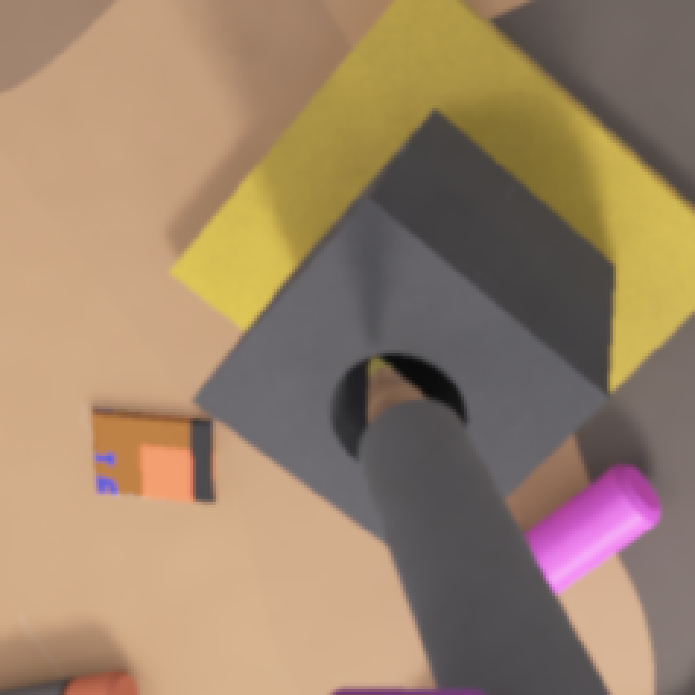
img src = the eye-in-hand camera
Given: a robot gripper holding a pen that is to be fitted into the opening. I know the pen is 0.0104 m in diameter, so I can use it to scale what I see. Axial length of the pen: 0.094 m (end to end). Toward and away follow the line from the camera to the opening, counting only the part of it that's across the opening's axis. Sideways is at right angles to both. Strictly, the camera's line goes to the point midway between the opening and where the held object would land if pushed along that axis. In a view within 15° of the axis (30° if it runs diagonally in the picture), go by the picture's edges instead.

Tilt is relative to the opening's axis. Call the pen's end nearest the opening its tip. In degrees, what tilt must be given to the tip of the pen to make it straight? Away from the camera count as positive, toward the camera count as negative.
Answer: -10.3°
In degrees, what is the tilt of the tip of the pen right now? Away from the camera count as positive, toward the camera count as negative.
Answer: +10.3°
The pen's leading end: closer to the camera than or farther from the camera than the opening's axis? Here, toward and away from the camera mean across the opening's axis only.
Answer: Closer
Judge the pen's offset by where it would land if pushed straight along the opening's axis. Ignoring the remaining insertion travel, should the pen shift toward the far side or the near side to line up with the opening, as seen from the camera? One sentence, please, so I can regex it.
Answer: It should shift toward the far side.
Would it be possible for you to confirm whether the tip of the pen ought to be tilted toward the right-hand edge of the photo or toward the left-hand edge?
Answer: It ought to be tilted toward the right-hand edge.
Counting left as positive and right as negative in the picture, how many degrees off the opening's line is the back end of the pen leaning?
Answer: -18.9°
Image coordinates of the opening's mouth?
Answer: (399, 416)
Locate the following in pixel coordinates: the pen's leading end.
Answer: (375, 361)
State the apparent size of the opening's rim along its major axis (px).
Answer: 140 px
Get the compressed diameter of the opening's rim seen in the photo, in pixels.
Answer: 121 px
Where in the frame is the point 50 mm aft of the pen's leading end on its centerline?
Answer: (490, 621)
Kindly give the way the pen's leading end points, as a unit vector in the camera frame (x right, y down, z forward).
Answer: [-0.35, -0.34, 0.87]
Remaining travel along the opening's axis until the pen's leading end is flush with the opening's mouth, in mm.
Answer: 1 mm
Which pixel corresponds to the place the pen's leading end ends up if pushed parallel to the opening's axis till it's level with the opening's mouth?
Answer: (377, 356)
